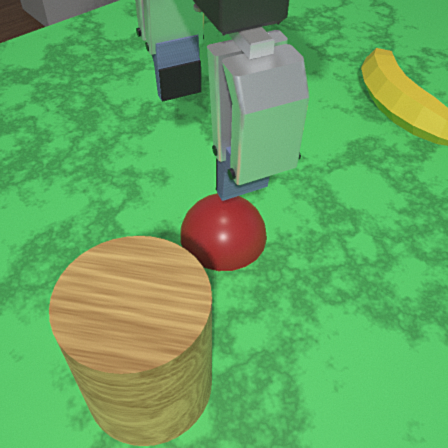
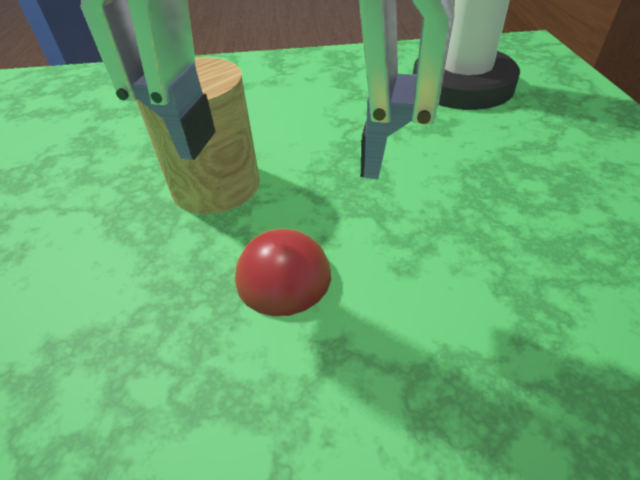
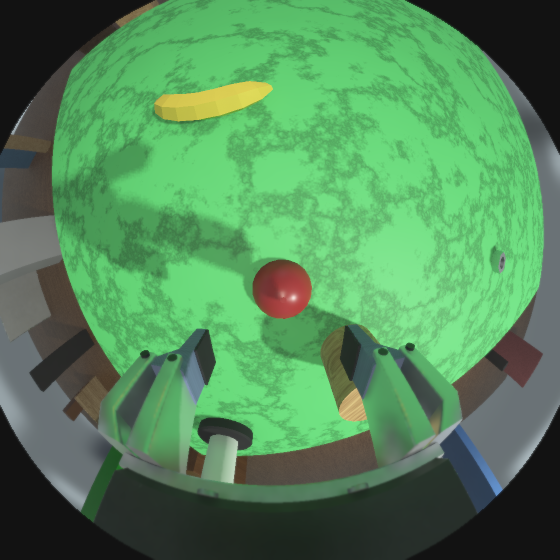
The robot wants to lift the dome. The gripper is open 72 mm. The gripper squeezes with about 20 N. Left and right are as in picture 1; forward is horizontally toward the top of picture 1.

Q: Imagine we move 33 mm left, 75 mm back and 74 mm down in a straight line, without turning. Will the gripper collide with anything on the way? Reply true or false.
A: true
